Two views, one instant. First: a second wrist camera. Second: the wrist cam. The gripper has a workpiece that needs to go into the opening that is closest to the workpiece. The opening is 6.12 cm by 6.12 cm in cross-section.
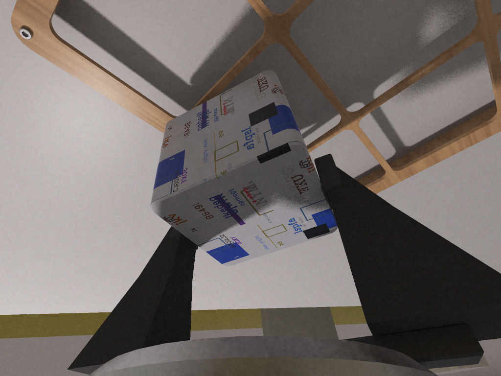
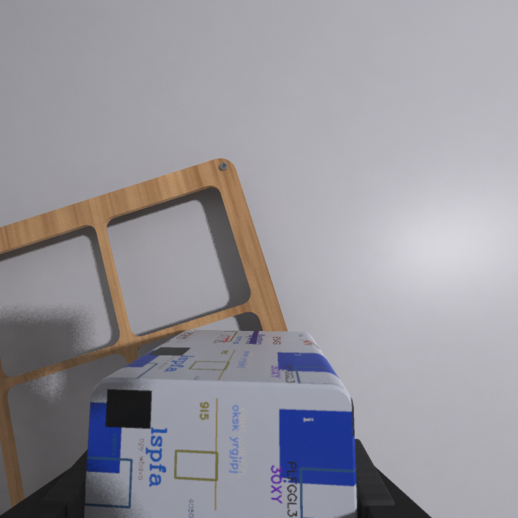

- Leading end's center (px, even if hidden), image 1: [242, 141]
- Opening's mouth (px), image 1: [267, 124]
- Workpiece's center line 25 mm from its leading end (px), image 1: [247, 173]
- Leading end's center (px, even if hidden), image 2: [244, 400]
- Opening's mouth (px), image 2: [212, 394]
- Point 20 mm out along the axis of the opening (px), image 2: [199, 419]
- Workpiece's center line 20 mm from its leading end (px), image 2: [237, 430]
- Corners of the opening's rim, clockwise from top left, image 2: [132, 348], [256, 308], [297, 444], [165, 486]
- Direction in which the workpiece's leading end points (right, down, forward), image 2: [0.06, 0.08, 0.99]
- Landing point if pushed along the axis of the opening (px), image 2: [245, 395]
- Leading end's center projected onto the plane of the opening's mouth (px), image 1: [241, 135]
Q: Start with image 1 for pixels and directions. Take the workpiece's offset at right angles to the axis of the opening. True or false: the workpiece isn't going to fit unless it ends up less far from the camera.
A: True
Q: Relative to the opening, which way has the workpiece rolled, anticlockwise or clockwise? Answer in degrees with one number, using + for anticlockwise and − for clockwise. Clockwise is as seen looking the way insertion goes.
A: -18
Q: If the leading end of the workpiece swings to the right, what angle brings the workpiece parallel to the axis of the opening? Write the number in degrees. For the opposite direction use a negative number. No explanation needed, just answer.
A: +1
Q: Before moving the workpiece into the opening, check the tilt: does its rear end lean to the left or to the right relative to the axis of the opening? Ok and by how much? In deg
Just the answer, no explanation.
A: 1 degree right
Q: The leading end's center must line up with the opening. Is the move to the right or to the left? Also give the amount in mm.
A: 14.8 mm right
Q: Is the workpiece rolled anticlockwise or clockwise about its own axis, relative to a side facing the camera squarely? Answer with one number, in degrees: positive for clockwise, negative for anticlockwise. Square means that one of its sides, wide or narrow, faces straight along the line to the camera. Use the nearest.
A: -20
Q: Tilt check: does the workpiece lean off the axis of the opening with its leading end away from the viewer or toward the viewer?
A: Away
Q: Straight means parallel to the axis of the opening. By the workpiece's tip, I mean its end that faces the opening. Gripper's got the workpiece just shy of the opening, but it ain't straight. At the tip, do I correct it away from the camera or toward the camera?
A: Toward
